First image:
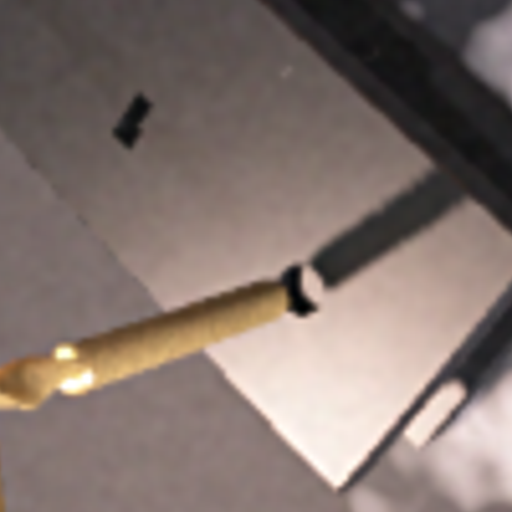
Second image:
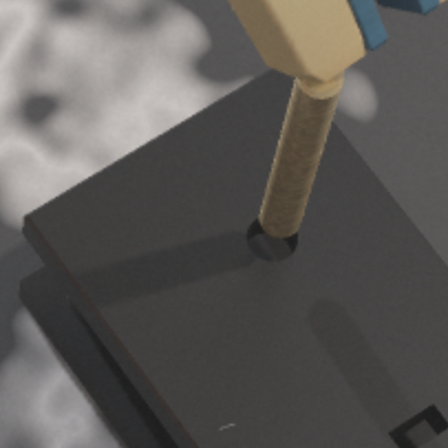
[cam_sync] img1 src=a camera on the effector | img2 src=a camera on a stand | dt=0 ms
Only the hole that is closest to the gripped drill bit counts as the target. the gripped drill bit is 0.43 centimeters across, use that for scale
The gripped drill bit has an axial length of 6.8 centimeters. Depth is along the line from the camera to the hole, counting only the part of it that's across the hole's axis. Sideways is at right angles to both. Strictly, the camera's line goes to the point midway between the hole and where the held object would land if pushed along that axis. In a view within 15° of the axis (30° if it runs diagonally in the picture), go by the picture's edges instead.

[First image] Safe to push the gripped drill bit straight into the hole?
Yes. It's lined up and straight, so slide it straight in.
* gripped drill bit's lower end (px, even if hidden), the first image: (271, 298)
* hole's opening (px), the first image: (299, 290)
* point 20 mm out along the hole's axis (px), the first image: (180, 334)
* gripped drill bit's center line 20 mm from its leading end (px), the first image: (146, 343)
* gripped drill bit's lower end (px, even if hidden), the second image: (279, 220)
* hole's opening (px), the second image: (272, 238)
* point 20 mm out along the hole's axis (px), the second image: (296, 150)
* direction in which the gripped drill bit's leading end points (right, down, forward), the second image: [-0.05, 0.34, 0.94]
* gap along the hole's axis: 4.7 mm
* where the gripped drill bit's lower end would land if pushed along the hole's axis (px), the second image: (274, 240)
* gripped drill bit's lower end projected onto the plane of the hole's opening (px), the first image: (297, 288)
